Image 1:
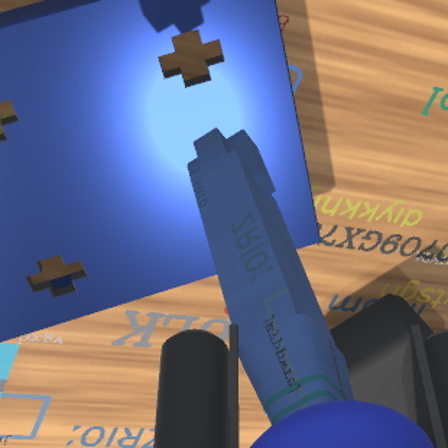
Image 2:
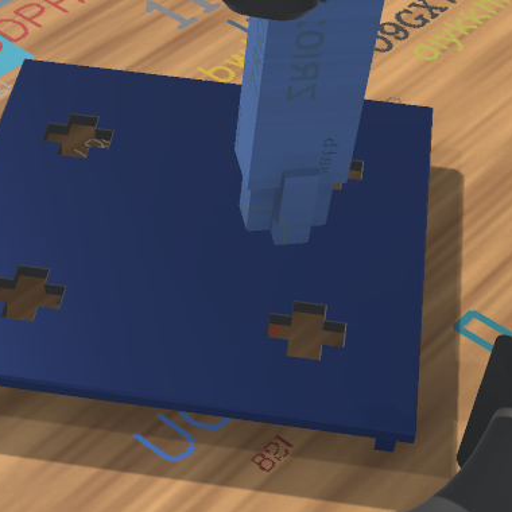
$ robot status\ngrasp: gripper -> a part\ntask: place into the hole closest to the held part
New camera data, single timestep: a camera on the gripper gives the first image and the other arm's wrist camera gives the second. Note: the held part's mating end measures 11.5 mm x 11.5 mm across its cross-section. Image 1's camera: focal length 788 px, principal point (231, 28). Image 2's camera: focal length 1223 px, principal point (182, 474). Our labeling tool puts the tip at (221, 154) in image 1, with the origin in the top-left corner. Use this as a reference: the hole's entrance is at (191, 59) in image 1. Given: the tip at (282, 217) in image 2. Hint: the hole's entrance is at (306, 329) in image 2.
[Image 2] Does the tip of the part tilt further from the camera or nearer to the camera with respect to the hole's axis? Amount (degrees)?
further, 1°

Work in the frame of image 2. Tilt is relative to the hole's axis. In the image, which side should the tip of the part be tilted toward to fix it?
Right

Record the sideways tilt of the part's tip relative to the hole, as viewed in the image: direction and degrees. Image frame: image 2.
Left, 2°

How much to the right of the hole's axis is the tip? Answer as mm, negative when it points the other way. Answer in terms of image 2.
-5.9

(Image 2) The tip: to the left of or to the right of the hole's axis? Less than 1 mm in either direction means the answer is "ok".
left

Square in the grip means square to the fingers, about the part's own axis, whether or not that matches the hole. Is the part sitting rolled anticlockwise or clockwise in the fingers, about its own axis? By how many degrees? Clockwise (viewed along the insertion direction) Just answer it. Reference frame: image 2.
anticlockwise, 31°

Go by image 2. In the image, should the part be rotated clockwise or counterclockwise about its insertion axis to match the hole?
clockwise

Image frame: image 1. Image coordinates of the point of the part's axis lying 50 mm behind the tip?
(313, 417)

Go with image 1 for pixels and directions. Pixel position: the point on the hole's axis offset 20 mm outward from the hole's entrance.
(212, 122)

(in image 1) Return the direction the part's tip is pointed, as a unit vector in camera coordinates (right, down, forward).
[-0.22, -0.47, 0.85]

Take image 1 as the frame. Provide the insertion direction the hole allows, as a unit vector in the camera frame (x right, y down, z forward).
[-0.22, -0.50, 0.84]

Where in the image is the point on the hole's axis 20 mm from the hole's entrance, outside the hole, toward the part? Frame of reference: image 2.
(322, 230)

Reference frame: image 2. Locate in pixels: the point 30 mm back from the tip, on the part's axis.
(311, 28)

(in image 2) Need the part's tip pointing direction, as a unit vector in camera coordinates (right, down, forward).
[-0.06, 0.59, 0.80]

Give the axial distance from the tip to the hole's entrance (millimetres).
21.6 mm

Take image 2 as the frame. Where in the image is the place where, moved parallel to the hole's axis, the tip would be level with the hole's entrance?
(269, 324)

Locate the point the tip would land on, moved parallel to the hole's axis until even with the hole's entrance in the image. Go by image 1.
(198, 83)
